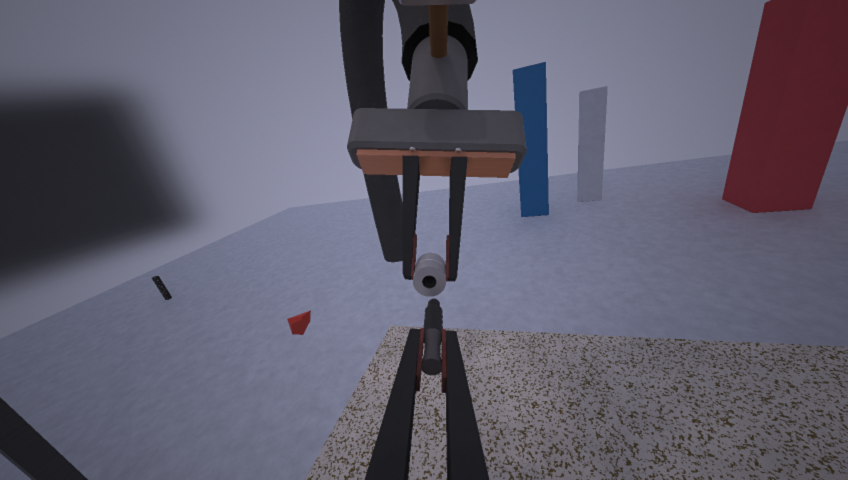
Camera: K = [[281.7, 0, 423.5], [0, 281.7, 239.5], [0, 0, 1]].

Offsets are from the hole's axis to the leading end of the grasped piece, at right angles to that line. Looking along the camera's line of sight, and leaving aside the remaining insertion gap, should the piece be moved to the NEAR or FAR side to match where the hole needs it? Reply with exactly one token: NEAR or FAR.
NEAR
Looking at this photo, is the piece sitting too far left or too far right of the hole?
It's sitting too far right.
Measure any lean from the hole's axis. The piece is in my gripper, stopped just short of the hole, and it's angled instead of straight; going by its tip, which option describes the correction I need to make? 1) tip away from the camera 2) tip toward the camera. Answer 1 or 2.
1
